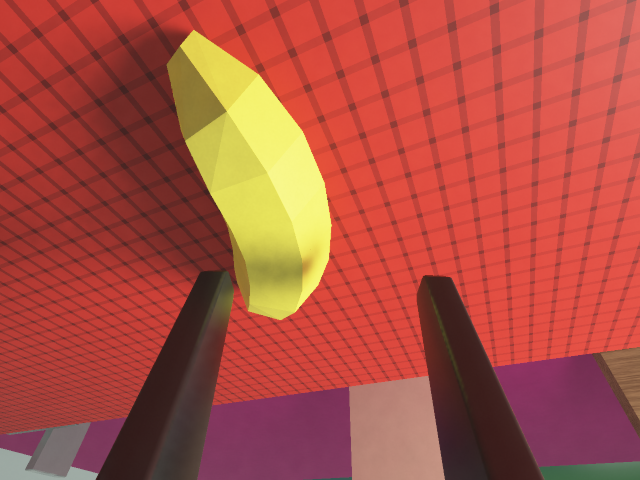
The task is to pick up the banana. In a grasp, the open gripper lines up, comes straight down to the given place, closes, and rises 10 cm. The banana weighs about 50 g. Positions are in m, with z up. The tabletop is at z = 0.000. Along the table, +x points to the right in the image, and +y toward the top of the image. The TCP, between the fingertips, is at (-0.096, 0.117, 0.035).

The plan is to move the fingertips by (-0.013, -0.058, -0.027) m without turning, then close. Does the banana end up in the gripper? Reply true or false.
false
